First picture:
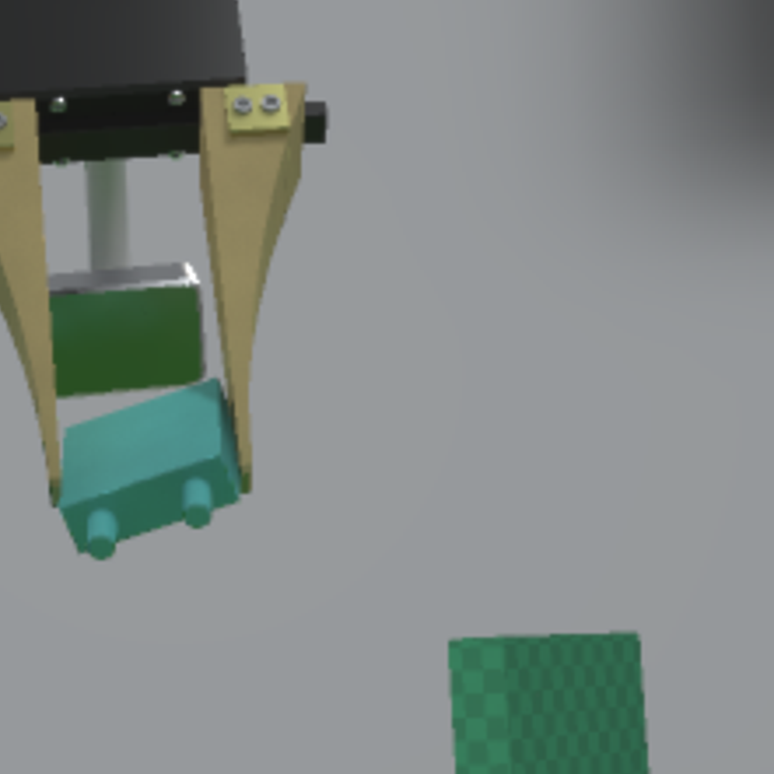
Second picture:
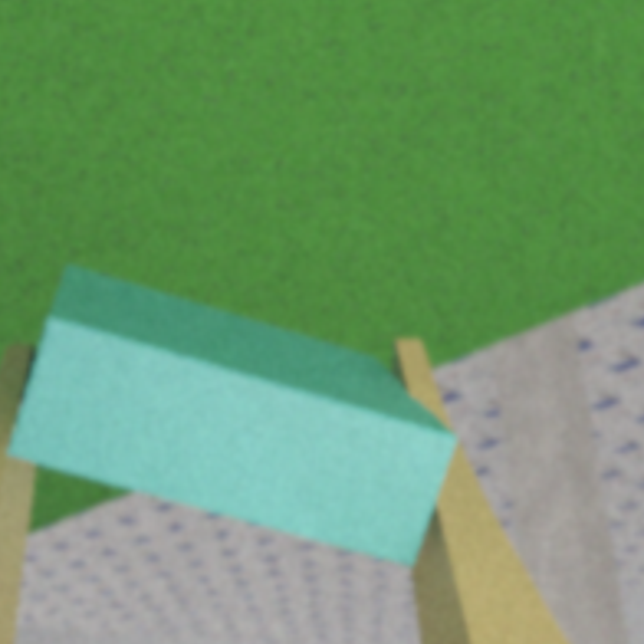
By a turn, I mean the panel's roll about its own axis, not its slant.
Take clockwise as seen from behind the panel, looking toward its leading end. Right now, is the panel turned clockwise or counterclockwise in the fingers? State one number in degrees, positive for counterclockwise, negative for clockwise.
-18

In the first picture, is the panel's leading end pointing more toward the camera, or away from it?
Toward

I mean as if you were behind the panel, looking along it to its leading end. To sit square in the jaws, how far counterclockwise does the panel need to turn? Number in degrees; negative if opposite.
18
